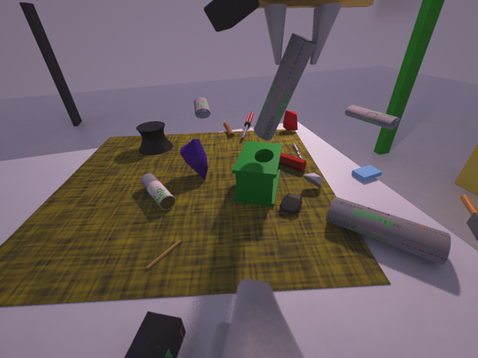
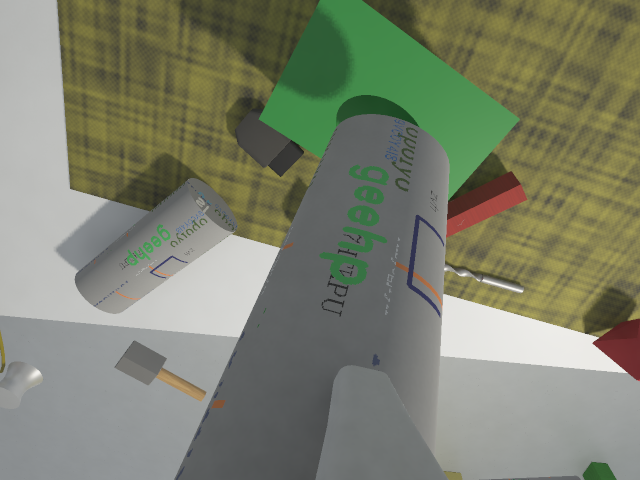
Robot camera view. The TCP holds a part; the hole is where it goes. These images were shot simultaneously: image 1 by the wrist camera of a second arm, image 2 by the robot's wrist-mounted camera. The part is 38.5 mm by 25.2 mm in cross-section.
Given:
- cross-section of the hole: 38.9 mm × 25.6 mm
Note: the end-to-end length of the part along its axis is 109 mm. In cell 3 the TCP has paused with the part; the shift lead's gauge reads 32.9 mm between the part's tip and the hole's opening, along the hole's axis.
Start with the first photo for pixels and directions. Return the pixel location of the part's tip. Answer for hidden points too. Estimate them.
[263, 132]
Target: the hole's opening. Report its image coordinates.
[264, 155]
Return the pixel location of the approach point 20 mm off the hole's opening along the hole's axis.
[264, 141]
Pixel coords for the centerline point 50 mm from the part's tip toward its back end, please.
[279, 95]
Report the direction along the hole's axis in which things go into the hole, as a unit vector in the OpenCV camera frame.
[0.03, 0.83, 0.56]
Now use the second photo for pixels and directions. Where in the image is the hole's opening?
[380, 135]
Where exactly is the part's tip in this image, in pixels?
[389, 155]
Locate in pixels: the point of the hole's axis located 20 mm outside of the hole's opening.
[384, 149]
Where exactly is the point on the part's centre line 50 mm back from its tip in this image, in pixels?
[360, 277]
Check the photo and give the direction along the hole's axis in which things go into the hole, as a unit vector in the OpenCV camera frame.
[0.08, -0.49, 0.87]
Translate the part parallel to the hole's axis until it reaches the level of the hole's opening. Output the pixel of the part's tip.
[382, 130]
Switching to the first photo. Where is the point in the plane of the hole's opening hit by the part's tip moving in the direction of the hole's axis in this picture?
[262, 155]
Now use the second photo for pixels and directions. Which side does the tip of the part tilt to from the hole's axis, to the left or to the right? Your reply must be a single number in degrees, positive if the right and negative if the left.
11
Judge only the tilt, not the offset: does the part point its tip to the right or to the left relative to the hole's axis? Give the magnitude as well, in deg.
Right, 11°
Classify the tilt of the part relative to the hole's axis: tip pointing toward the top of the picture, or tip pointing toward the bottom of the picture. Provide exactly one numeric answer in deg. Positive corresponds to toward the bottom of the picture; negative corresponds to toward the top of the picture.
-17
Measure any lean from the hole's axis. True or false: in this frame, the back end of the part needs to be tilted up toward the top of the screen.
True
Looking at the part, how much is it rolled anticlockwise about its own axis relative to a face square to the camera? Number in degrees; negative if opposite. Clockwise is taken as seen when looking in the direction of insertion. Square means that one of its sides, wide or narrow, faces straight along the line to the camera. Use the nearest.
-12
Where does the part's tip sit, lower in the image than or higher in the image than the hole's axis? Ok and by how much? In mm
Higher, 1.7 mm
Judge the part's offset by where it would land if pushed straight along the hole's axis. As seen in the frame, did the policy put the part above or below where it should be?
Above
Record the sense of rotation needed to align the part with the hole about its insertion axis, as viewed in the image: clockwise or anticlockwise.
clockwise
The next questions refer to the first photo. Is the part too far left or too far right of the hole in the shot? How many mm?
Left, 1.8 mm
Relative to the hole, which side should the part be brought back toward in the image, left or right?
Right
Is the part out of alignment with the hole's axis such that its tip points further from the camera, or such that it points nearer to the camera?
Further
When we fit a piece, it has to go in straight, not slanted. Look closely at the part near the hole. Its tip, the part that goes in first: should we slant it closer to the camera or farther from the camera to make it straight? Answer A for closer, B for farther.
A
